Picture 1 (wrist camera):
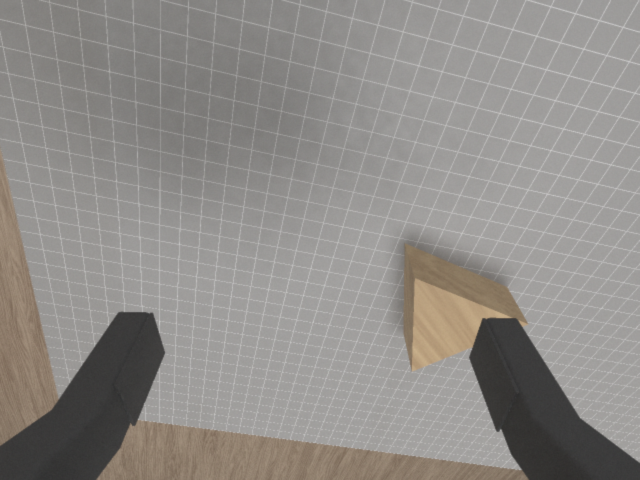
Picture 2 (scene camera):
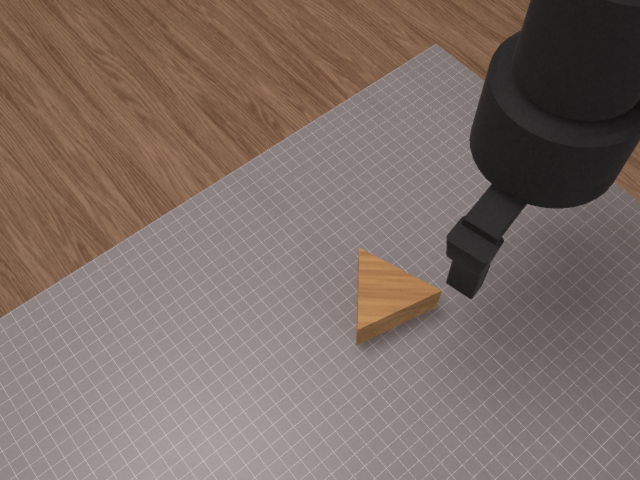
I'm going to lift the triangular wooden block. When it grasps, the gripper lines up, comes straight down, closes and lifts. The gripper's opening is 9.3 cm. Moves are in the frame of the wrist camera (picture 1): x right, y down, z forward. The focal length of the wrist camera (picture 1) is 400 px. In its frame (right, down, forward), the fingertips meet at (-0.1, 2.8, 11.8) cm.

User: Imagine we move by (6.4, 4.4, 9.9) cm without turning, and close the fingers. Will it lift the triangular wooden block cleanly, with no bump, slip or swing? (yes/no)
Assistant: no
